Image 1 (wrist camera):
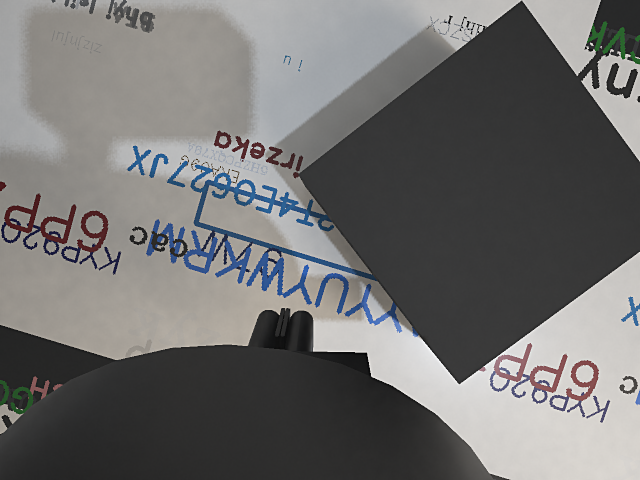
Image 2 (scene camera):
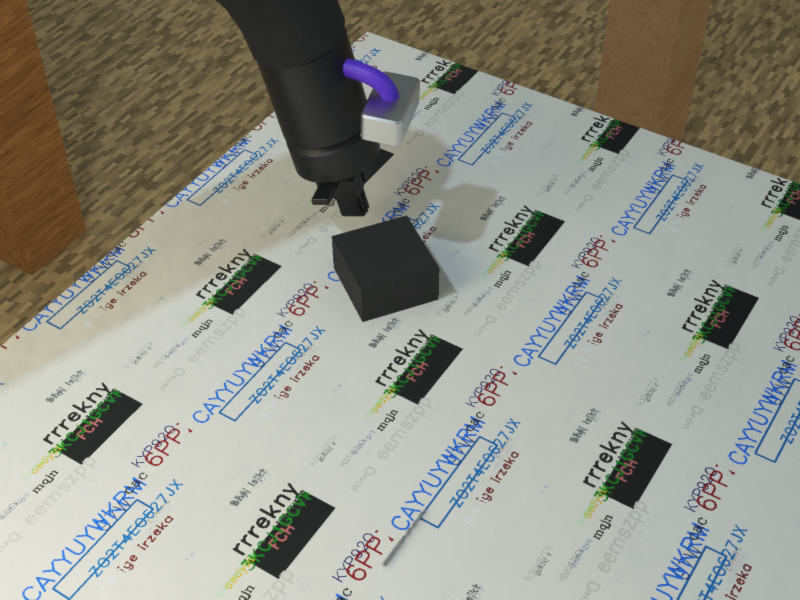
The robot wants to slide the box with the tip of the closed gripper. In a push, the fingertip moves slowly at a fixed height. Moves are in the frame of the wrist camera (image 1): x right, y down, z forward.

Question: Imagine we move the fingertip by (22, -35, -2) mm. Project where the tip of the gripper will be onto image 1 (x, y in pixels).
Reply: (367, 216)

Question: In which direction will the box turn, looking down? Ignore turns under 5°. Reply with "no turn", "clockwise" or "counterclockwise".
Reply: clockwise

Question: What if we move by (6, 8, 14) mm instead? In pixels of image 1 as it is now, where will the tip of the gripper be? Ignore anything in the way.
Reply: (310, 357)

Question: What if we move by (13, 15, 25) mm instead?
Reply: (329, 368)

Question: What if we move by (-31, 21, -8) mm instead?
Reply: (161, 435)

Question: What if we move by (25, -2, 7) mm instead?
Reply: (376, 332)
